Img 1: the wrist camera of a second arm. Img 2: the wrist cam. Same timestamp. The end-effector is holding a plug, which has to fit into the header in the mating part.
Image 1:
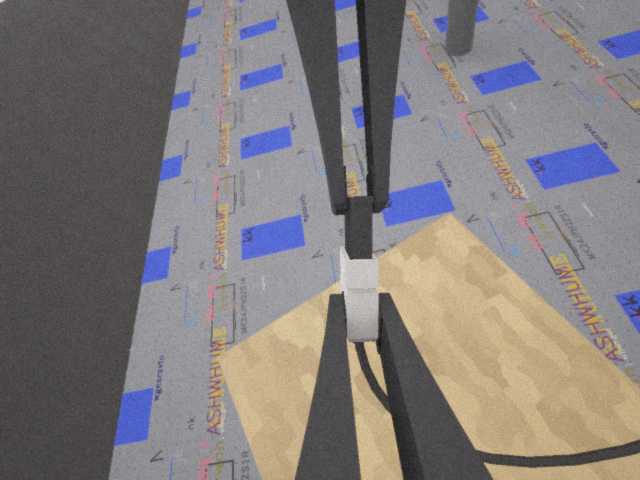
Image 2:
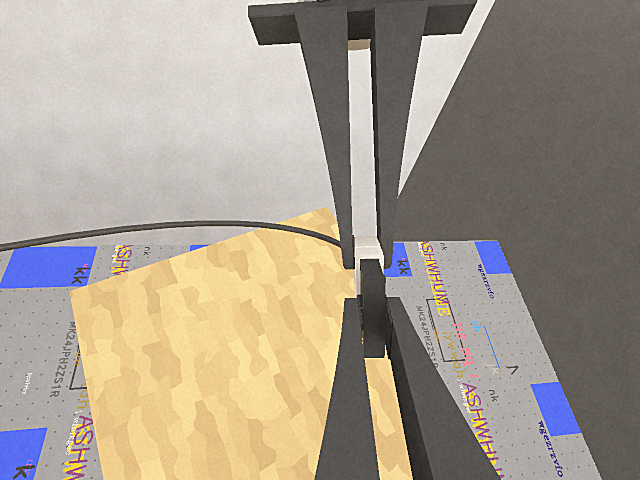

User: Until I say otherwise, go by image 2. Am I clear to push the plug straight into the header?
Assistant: Yes. It's lined up and straight, so guide it straight in.
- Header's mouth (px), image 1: (356,252)
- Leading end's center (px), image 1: (357,251)
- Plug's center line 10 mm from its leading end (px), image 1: (356,223)
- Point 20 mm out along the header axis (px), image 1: (356,194)
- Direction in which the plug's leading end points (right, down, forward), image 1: [0.02, 0.99, 0.12]
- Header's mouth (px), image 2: (369,293)
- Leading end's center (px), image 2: (369,294)
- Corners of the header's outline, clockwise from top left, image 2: (360,258), (379,258), (379,327), (360,327)
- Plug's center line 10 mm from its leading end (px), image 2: (371,306)
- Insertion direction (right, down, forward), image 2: [0.05, -0.29, 0.96]
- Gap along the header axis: 0.2 mm
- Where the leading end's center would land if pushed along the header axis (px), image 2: (369,293)
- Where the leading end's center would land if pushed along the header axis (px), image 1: (357,252)
